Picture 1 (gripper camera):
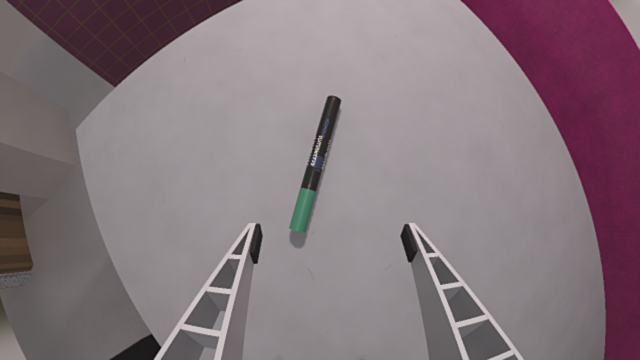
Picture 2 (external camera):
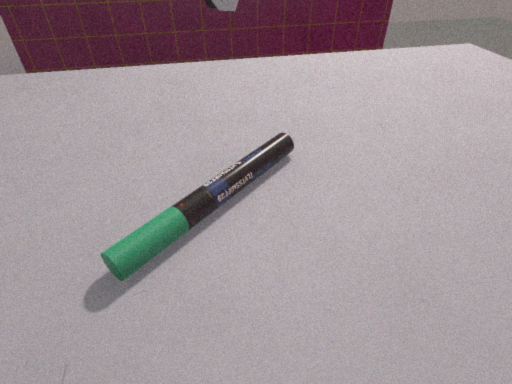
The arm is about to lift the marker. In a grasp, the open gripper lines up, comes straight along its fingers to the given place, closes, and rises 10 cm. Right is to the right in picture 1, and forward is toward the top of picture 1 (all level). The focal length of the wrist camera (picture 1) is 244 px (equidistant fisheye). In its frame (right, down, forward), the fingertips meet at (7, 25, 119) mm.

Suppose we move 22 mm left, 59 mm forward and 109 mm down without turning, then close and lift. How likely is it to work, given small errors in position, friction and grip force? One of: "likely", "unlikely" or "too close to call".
too close to call

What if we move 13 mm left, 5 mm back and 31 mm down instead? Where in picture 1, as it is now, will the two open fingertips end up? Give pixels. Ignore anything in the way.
(252, 234) and (365, 235)

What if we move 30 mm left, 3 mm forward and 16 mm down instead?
(218, 220) and (341, 223)

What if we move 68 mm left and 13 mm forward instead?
(152, 199) and (269, 204)

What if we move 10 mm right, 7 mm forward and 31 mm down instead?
(287, 216) and (399, 216)

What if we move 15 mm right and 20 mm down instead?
(293, 228) and (412, 227)

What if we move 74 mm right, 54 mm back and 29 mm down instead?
(386, 305) and (475, 291)

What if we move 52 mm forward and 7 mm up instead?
(262, 125) and (402, 129)

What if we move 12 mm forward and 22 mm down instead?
(269, 207) and (388, 208)
